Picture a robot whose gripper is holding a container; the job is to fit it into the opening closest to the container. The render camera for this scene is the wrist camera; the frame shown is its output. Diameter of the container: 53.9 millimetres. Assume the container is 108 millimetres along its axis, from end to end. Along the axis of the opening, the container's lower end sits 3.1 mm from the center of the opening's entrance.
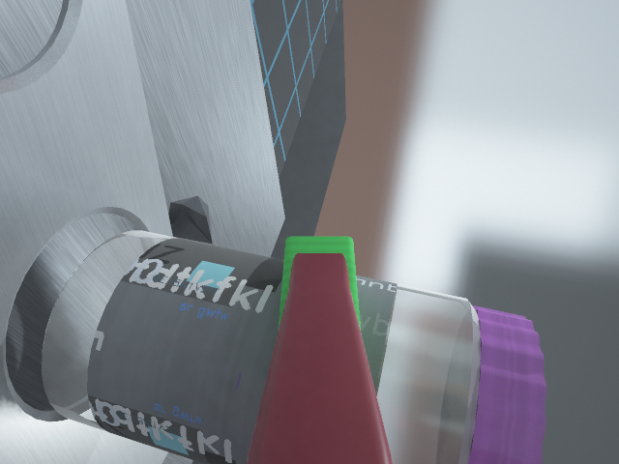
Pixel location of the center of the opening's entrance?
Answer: (99, 310)
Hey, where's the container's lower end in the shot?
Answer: (115, 320)
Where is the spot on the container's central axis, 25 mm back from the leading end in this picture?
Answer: (193, 340)
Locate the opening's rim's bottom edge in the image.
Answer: (62, 413)
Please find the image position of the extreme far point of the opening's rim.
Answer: (147, 321)
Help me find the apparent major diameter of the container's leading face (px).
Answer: 186 px
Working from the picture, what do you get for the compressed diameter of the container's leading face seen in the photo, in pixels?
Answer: 105 px
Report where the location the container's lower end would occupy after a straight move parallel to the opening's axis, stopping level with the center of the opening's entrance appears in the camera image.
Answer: (106, 318)
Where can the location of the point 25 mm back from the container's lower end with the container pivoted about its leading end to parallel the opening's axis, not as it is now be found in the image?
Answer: (195, 338)
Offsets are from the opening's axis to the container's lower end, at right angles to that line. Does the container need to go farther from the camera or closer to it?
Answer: Closer to the camera, by 4.6 mm.
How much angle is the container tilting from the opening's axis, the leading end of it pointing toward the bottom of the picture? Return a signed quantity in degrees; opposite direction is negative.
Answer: -2
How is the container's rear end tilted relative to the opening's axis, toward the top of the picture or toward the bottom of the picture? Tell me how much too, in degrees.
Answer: Down, 2°
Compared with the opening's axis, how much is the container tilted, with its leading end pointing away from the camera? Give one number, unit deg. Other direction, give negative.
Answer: +1
